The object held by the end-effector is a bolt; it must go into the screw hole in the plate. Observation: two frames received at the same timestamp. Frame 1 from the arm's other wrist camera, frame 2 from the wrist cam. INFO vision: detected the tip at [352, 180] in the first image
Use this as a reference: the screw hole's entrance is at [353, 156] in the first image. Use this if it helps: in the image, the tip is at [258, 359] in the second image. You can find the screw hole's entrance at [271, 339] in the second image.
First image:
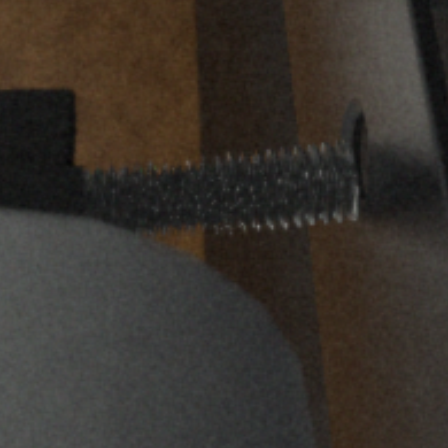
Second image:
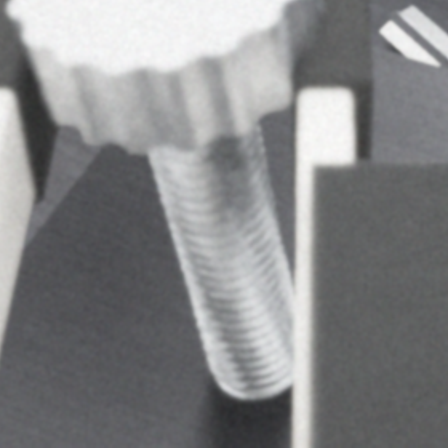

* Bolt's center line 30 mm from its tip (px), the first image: [142, 202]
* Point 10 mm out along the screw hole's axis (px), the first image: [284, 157]
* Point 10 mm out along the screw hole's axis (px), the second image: [269, 290]
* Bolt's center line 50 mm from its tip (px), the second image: [187, 71]
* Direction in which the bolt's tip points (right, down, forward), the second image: [0.11, 0.77, 0.63]
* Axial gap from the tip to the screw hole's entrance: 1 mm
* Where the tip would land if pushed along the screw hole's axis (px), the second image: [259, 363]
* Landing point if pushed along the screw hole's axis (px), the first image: [357, 180]
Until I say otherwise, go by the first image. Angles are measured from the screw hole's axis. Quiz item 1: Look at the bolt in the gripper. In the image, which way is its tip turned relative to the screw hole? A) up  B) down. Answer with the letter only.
A
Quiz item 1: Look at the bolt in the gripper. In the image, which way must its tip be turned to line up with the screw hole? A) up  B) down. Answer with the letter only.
B
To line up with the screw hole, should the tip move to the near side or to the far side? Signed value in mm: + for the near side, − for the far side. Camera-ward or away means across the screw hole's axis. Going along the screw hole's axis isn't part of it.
-2
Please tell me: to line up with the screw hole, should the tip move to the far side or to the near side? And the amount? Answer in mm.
Far side, 2 mm
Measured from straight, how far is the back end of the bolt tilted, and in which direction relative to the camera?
4°, away from the camera
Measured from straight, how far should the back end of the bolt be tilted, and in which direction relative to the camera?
4°, toward the camera
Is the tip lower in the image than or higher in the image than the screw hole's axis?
Lower
